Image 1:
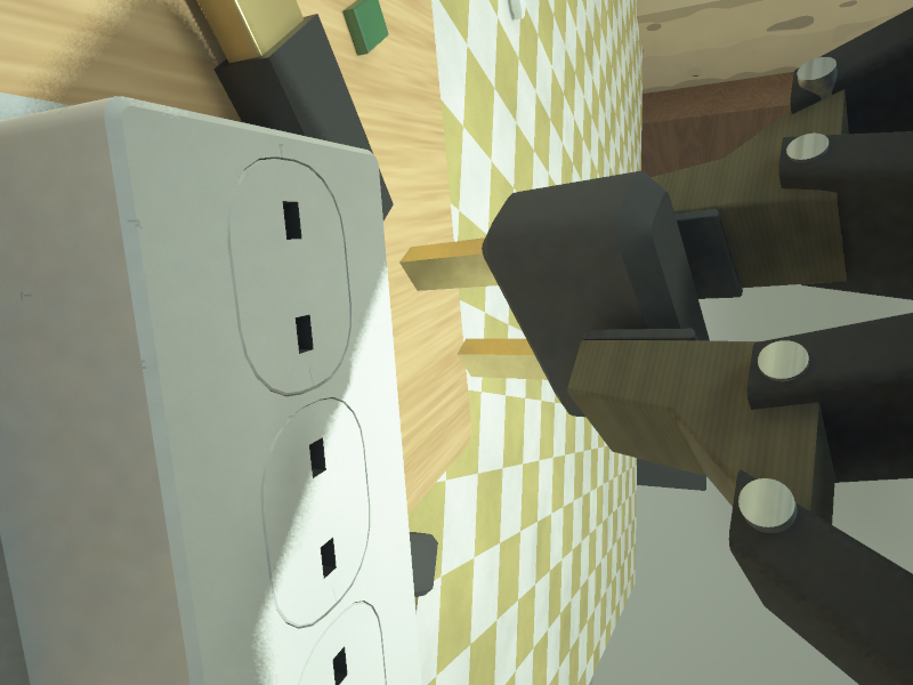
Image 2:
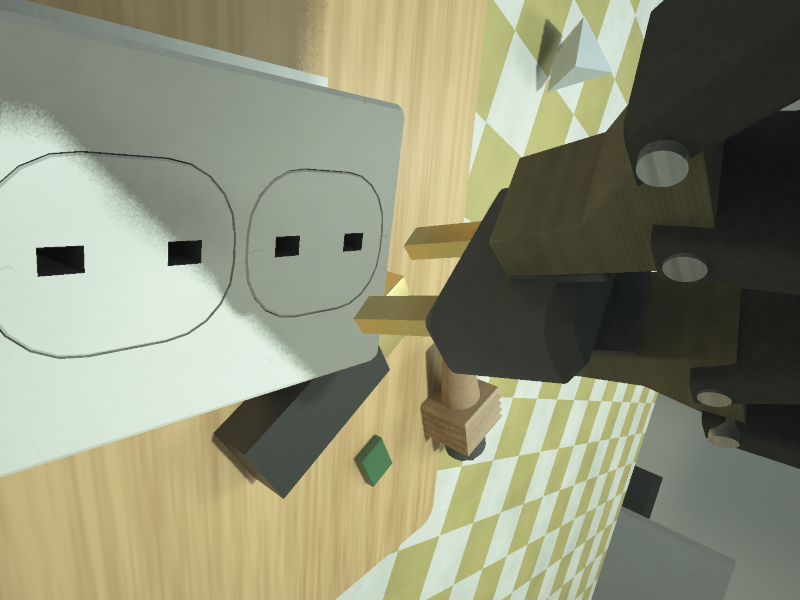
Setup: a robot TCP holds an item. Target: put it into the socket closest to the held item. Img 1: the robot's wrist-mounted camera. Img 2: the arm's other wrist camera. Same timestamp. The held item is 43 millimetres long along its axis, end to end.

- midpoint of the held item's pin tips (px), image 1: (440, 316)
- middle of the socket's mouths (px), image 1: (298, 278)
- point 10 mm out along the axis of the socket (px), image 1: (342, 276)
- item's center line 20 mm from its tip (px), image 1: (538, 312)
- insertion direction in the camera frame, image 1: [-0.93, 0.00, 0.38]
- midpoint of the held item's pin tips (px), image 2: (389, 277)
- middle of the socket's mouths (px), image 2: (322, 244)
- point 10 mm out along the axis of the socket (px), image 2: (350, 252)
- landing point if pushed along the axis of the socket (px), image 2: (297, 249)
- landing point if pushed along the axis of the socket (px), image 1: (305, 318)

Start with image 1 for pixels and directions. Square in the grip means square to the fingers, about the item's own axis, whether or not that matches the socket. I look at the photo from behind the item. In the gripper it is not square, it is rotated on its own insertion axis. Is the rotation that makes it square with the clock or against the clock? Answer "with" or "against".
against

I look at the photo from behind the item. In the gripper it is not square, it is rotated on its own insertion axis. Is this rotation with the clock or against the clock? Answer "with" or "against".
with

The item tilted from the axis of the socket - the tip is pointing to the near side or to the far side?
far side

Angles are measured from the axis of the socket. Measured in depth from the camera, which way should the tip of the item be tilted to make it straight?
Toward the camera

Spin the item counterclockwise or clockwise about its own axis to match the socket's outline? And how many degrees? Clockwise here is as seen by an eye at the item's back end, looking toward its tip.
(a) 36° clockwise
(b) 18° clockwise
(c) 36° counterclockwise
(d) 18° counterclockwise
a

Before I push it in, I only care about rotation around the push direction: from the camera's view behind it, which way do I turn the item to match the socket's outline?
Clockwise

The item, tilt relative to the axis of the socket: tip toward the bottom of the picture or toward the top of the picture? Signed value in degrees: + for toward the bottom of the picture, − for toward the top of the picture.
1

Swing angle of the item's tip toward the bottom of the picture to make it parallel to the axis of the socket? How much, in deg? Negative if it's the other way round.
-1

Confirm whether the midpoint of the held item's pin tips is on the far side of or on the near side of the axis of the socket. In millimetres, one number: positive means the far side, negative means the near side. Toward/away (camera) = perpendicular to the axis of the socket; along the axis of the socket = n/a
1.6

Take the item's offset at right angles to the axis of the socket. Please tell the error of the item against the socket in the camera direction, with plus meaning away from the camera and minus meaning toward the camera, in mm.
+1.6 mm

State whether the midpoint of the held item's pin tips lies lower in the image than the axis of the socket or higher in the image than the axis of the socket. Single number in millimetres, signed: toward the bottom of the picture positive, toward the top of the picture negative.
7.9

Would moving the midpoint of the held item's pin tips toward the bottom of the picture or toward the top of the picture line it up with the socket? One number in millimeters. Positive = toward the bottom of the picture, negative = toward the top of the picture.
-7.9
